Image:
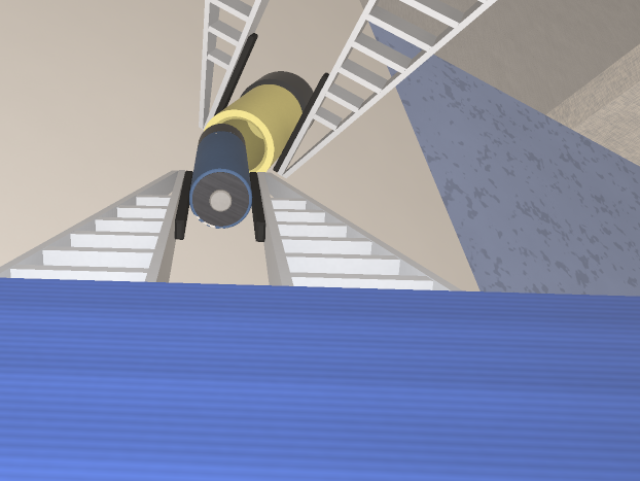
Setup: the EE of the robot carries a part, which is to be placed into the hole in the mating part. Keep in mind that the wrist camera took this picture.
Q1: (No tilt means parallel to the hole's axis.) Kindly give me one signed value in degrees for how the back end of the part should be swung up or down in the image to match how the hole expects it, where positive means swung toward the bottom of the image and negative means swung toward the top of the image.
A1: +5°
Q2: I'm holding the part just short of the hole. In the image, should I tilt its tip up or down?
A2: Up
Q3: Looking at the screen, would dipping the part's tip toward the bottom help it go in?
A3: No
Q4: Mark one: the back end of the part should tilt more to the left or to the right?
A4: left
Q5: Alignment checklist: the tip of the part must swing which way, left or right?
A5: right
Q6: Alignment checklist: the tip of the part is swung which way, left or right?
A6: left
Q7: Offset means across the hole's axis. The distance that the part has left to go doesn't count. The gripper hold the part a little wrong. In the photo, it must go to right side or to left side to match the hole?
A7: Right side
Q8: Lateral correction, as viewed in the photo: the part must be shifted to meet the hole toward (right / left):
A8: Right
